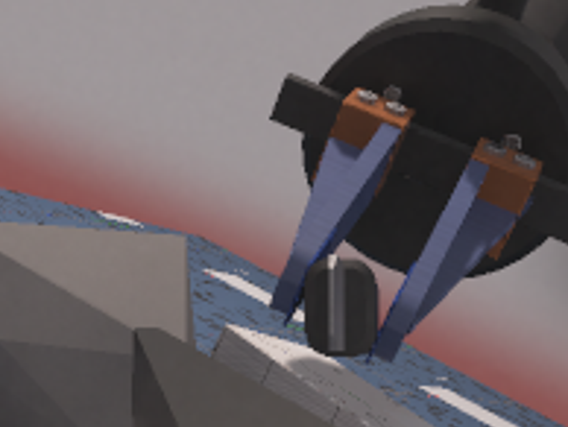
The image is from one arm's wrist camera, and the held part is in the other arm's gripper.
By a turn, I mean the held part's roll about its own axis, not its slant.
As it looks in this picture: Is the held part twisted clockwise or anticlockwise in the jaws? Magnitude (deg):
anticlockwise, 25°

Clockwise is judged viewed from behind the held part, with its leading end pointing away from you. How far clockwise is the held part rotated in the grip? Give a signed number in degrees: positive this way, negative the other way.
25

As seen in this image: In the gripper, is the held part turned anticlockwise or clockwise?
anticlockwise
